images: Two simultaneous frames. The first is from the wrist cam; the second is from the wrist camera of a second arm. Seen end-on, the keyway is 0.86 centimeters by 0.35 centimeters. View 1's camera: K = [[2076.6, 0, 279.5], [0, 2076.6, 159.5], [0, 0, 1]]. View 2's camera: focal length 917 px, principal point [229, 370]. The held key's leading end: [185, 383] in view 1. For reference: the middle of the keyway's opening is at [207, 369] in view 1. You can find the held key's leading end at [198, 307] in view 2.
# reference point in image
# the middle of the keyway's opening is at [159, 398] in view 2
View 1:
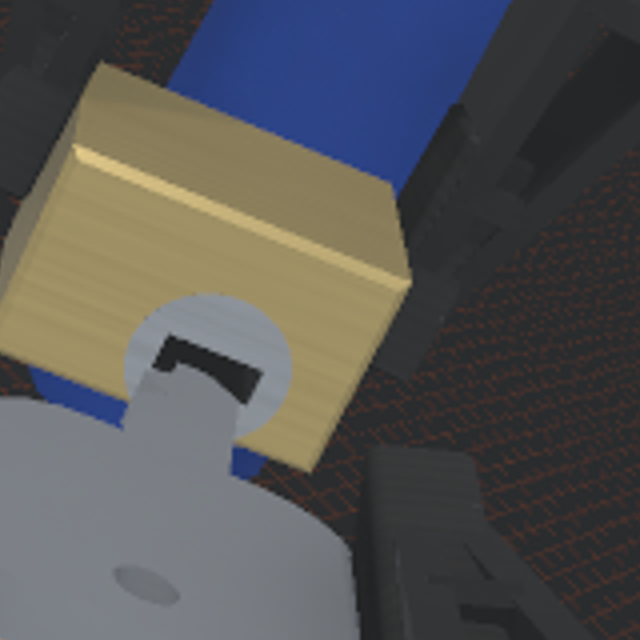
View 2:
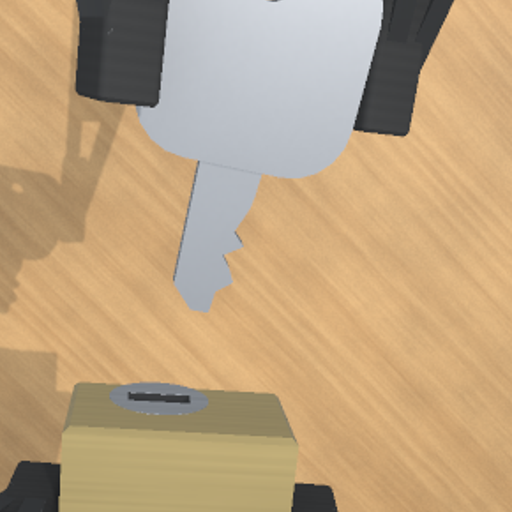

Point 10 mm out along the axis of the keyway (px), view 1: [207, 430]
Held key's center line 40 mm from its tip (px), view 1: [133, 613]
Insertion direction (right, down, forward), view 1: [-0.03, -0.38, 0.93]
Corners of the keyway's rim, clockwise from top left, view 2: [128, 392], [189, 395], [190, 403], [127, 400]
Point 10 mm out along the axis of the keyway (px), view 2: [164, 328]
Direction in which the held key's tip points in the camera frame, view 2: [-0.22, 0.89, 0.39]
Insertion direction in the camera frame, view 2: [-0.09, 0.95, 0.29]
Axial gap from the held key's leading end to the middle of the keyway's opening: 14.4 mm
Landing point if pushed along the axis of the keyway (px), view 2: [190, 412]
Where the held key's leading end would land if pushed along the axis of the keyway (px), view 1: [188, 299]
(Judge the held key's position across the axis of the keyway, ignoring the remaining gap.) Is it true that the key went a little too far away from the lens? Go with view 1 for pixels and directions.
No
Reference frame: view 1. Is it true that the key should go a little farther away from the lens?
Yes
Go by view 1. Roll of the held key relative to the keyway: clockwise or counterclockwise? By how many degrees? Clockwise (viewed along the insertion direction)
Counterclockwise, 1.5 deg
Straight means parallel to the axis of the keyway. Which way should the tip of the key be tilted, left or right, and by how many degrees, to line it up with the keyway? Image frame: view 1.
Left, 3.6 degrees
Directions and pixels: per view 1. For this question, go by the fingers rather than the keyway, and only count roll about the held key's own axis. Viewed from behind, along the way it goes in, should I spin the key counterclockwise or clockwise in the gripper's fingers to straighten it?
counterclockwise
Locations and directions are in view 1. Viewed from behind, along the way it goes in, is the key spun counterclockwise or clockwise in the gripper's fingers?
clockwise
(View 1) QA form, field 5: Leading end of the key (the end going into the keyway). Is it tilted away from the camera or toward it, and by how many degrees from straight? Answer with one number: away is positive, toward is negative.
9.5°
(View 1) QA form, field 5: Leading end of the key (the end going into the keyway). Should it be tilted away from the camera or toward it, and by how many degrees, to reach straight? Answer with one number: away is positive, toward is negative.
-9.5°
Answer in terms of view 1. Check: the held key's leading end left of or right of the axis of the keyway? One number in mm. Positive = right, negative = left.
-1.7
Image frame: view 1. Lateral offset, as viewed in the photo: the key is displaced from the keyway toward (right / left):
Left
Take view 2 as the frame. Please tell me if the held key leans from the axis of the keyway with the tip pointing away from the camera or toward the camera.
Away
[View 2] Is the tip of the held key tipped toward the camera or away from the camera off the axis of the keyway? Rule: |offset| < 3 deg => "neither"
Away
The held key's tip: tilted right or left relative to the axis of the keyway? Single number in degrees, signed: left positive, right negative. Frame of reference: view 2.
+7.4
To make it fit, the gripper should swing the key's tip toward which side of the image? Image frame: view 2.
Right
